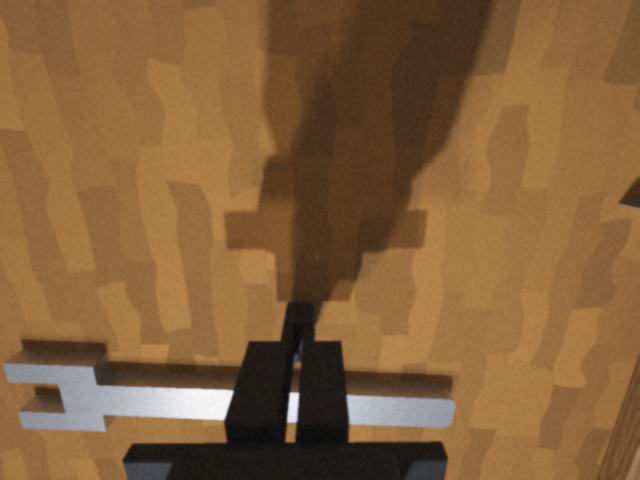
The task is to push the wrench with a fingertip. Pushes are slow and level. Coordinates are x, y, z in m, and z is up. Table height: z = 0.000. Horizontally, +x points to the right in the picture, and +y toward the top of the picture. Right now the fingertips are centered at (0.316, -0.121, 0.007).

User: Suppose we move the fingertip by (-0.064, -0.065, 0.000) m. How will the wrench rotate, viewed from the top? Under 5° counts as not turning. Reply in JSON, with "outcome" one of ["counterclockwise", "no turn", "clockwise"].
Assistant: {"outcome": "no turn"}

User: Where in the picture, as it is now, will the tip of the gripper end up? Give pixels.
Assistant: (192, 417)

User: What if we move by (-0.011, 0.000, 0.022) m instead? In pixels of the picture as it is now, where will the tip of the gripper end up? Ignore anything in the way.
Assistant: (274, 347)

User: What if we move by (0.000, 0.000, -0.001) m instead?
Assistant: (300, 319)

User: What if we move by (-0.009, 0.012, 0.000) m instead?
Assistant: (281, 299)

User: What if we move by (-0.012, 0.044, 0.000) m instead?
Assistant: (274, 240)

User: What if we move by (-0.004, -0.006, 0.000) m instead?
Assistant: (293, 331)
